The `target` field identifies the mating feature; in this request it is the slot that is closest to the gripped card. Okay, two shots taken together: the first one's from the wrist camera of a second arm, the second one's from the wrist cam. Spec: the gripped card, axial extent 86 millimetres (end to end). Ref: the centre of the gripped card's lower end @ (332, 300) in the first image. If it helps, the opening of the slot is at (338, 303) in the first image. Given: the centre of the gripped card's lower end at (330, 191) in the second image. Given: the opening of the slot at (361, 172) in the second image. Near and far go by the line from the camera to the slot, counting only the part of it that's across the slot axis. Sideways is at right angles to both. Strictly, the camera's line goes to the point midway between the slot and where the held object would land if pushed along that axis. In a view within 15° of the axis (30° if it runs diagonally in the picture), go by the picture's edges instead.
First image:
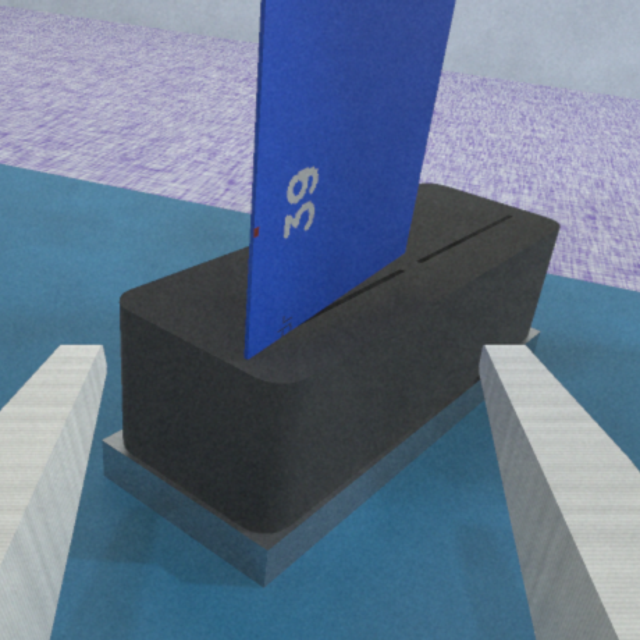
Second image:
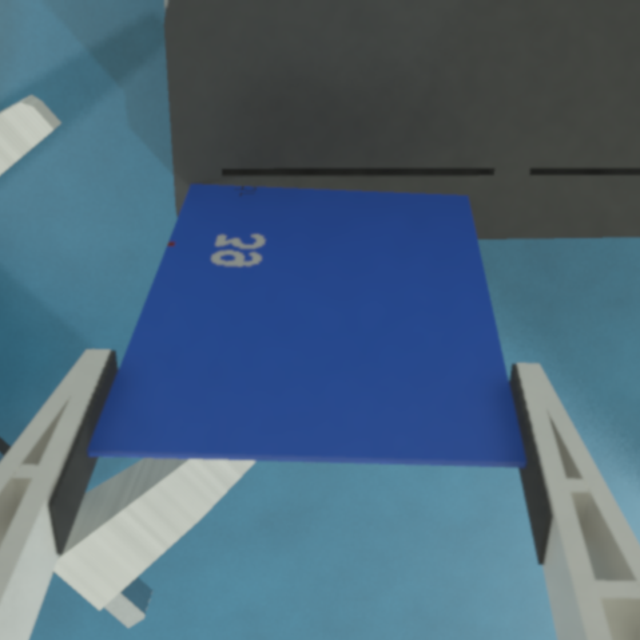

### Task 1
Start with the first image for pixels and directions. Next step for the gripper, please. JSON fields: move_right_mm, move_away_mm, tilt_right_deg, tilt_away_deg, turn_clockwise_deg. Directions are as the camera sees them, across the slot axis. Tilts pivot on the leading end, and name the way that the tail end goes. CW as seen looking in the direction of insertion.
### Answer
{"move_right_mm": 1.2, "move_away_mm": 7.0, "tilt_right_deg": 0, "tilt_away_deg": 9, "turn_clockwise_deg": 0}
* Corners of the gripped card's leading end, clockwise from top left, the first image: (249, 355), (398, 254), (401, 255), (252, 357)
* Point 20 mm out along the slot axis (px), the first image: (350, 216)
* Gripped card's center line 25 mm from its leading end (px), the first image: (347, 192)
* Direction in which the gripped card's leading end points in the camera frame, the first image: [-0.08, 0.75, 0.65]
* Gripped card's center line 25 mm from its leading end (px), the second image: (326, 246)
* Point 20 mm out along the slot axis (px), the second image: (376, 203)
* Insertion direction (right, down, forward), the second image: [-0.17, -0.48, 0.86]
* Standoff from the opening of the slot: 4 mm
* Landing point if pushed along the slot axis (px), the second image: (328, 185)
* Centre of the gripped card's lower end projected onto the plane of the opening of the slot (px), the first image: (330, 316)
